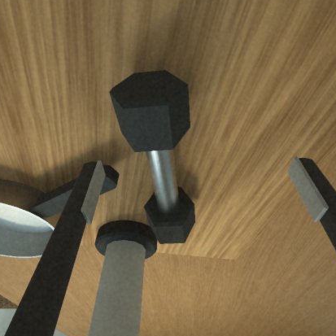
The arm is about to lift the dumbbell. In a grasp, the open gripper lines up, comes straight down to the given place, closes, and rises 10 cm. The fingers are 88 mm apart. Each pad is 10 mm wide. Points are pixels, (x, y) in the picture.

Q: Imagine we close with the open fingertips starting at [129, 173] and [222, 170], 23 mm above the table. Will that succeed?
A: Yes.
